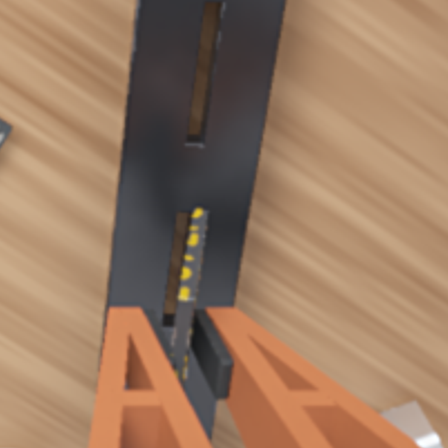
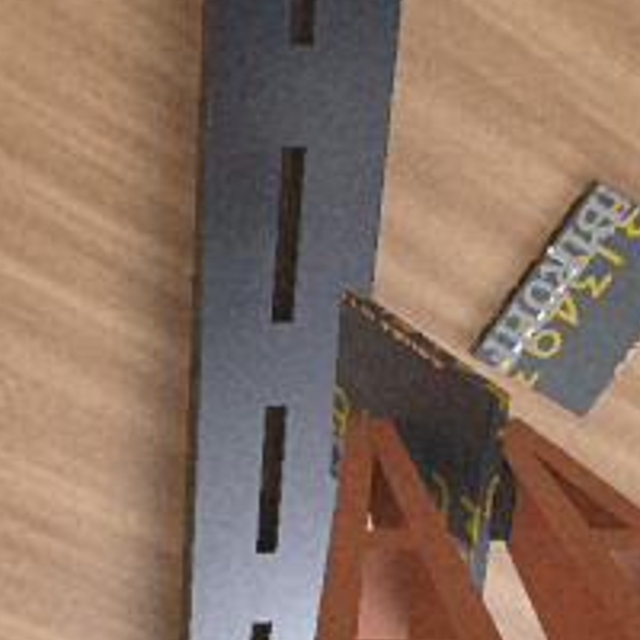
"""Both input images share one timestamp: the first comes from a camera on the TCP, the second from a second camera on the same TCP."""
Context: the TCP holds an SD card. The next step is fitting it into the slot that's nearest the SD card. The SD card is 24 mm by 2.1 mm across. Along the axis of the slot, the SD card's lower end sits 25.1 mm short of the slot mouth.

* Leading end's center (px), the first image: (192, 277)
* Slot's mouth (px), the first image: (177, 272)
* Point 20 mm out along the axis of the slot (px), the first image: (186, 320)
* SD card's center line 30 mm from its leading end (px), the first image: (177, 370)
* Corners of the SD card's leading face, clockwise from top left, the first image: (194, 208), (208, 210), (190, 342), (178, 340)
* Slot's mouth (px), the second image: (288, 237)
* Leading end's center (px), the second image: (342, 383)
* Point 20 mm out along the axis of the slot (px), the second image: (330, 286)
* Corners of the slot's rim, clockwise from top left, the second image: (283, 147), (305, 147), (292, 321), (272, 322)
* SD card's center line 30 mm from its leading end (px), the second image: (476, 498)
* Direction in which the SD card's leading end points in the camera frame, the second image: [-0.30, -0.39, 0.87]
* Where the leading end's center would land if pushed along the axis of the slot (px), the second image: (289, 310)
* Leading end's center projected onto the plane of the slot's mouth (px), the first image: (179, 221)
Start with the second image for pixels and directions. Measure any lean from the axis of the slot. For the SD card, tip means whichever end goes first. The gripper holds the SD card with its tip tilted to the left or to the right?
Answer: The tip is tilted to the left.
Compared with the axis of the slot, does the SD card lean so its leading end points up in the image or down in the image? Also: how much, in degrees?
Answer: Down, 1°
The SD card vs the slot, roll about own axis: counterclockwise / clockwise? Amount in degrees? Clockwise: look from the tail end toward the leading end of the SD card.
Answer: Counterclockwise, 1°
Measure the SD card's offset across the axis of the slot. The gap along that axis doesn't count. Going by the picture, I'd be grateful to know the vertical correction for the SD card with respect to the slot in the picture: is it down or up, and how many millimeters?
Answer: Up, 10.6 mm
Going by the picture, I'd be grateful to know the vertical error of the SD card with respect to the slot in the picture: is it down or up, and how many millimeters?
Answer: Down, 10.6 mm
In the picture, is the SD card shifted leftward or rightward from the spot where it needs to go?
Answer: It's shifted rightward.
